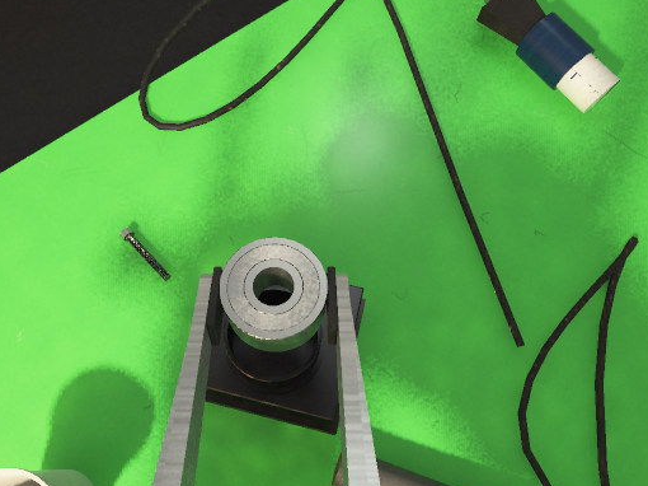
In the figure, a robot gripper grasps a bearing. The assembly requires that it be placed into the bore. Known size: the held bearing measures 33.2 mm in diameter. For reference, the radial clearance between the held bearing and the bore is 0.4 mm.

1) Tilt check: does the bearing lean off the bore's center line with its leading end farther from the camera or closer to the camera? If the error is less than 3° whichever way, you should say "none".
none

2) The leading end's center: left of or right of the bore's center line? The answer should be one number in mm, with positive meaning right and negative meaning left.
3.0

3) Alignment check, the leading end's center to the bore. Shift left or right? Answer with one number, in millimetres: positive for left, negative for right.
3.0

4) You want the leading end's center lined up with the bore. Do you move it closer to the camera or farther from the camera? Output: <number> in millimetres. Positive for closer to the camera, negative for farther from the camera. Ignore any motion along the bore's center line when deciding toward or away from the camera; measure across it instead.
3.6

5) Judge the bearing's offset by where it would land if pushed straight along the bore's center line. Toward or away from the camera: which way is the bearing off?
Away from the camera

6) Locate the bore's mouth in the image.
(272, 332)

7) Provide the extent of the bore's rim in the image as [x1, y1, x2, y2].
[227, 289, 317, 377]

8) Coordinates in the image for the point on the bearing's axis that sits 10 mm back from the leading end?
(274, 293)

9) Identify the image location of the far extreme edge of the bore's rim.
(265, 290)

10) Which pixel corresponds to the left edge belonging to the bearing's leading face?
(227, 311)

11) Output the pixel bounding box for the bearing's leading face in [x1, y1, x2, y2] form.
[226, 257, 325, 351]

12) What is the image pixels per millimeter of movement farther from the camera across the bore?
2.6

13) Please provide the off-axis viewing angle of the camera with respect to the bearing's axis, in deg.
19

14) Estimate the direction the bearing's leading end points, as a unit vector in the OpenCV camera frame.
[0.00, 0.33, 0.94]

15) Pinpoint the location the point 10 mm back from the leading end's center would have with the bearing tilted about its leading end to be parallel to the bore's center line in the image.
(274, 293)

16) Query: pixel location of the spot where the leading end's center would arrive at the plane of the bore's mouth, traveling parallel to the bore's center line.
(278, 321)

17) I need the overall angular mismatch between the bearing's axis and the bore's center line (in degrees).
0
